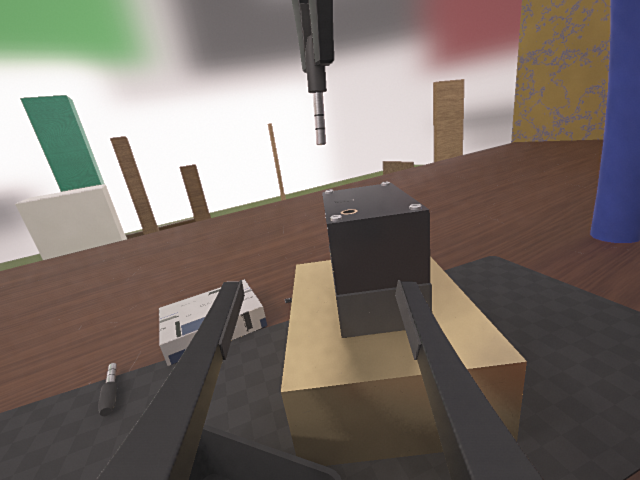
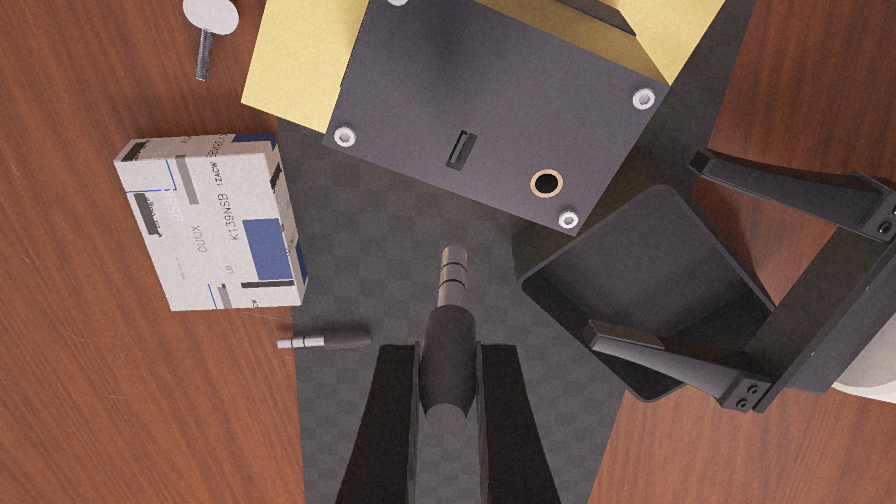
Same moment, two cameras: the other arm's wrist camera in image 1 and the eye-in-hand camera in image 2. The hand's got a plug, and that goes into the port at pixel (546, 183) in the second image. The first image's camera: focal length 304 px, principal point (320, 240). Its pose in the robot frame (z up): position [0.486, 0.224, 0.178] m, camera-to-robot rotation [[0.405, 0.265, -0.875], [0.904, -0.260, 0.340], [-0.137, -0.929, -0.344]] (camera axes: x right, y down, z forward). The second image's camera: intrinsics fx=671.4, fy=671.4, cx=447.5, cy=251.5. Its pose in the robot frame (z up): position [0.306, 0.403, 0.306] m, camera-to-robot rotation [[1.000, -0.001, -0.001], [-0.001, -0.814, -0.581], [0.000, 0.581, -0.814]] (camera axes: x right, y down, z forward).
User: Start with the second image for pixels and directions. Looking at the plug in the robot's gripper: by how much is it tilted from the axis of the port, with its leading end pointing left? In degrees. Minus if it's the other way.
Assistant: -1
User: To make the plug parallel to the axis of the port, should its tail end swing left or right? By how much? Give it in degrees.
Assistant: Right, 1 degree
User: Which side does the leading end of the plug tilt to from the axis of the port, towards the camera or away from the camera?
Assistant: Away
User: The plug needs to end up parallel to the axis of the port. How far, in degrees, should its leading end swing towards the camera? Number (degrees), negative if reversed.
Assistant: 5
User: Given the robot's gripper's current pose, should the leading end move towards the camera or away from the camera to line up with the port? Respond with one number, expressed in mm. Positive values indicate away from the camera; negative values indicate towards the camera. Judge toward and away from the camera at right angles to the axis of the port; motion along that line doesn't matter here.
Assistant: 4.8
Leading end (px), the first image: (321, 145)
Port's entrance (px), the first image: (349, 211)
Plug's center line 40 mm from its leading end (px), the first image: (316, 72)
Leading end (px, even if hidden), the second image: (454, 254)
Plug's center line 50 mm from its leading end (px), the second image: (447, 388)
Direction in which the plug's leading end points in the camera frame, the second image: [0.04, -0.51, 0.86]
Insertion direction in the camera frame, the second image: [0.00, -0.58, 0.81]
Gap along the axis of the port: 36.9 mm
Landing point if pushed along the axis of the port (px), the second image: (453, 182)
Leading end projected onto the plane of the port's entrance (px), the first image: (328, 203)
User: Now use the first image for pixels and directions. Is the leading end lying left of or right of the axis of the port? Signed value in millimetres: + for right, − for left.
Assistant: -11.6
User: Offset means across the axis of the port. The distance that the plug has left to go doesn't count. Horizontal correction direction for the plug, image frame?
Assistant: right
